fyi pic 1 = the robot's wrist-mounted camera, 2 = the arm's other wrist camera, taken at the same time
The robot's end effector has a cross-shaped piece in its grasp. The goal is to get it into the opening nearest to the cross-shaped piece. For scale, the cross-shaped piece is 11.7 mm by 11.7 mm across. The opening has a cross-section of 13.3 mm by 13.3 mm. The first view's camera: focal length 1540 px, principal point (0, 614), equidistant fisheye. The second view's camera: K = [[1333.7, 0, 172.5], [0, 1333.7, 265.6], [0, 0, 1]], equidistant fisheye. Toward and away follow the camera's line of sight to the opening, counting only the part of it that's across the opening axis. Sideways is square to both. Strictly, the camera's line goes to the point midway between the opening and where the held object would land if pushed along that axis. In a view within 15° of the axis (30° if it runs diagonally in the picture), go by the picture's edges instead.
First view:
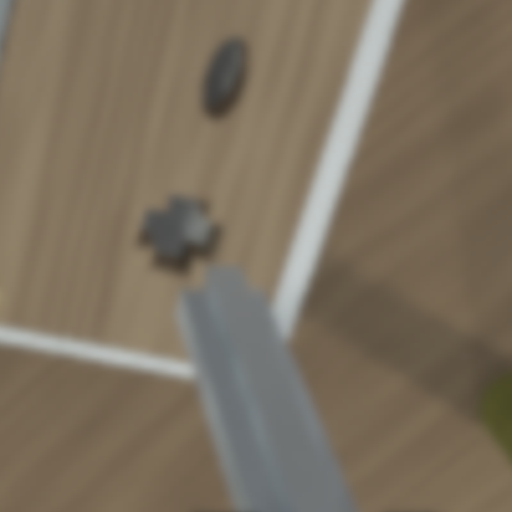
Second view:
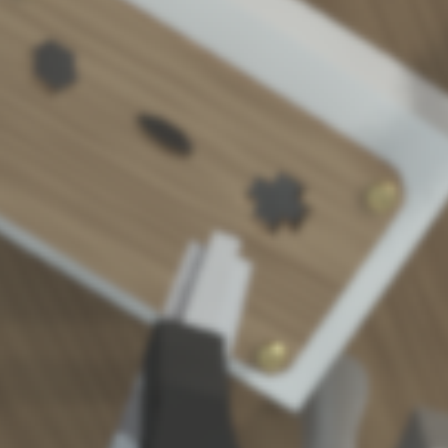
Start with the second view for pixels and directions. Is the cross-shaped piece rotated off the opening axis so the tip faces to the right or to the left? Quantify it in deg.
0 degrees
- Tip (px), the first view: (219, 303)

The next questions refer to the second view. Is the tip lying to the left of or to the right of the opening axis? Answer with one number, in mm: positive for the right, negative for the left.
-8

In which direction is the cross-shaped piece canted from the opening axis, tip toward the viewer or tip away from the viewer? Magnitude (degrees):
0 degrees
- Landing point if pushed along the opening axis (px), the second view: (239, 196)
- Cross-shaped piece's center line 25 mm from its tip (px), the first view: (250, 387)
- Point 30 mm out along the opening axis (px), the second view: (265, 249)
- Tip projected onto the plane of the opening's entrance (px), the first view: (176, 190)
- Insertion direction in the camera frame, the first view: [-0.03, -0.60, 0.80]
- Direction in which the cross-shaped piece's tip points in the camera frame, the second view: [0.14, -0.33, 0.93]
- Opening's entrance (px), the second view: (275, 205)
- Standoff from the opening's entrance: 44 mm
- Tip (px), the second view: (217, 263)

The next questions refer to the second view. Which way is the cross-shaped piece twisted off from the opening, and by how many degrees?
Counterclockwise, 13°

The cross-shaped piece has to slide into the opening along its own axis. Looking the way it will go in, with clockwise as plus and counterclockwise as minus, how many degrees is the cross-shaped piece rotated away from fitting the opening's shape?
-13°
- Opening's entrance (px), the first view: (178, 234)
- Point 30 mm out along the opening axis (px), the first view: (206, 311)

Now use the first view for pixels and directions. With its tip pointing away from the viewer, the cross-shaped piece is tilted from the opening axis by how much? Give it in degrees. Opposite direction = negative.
0
